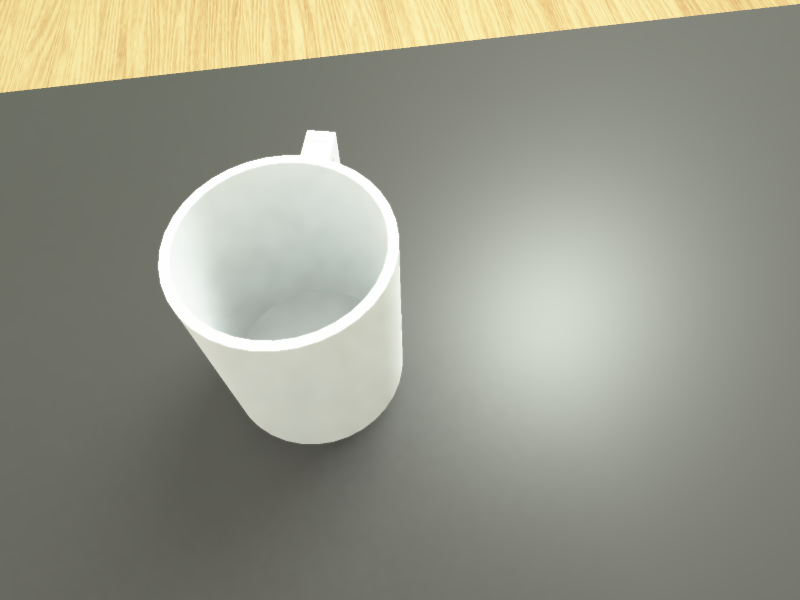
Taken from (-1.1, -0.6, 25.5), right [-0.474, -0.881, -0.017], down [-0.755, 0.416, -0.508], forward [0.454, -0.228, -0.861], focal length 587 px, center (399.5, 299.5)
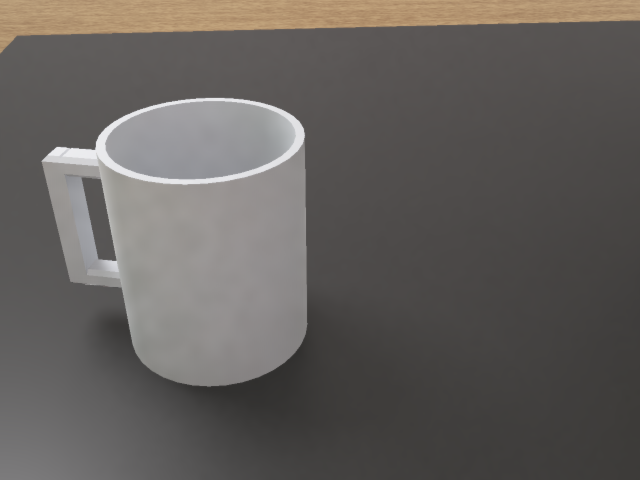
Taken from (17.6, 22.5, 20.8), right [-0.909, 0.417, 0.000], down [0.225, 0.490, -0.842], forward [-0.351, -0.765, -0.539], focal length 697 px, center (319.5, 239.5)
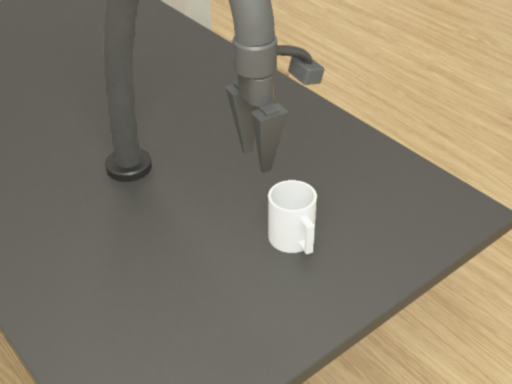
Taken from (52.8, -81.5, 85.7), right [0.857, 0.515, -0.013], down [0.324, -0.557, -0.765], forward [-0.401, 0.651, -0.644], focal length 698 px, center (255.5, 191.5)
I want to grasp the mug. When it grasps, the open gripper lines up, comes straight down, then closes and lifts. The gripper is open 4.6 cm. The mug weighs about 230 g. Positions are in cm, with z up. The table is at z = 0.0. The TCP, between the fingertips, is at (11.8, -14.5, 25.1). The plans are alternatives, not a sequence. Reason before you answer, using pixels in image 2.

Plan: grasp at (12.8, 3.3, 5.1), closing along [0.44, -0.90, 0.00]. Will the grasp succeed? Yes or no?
Open fingertips: (172, 290) and (262, 342)
Their height above the table: 5.1 cm
Way in: a finger hits the mug at (169, 181).
Answer: No

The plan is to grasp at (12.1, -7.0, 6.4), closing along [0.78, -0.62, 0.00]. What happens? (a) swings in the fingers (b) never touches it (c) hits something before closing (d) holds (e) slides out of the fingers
Open fingertips: (116, 157) and (208, 167)
Their height above the table: 6.4 cm
Way in: a finger hits the mug at (217, 100).
Answer: c

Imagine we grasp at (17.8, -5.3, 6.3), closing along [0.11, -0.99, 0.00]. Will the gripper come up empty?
Open fingertips: (25, 183) and (49, 231)
Their height above the table: 6.3 cm
Way in: clear.
The fingers overlap it by 0.6 cm from their tips.
They meet a corner or a slope.
That's too steep for friction to hold.
Answer: Yes
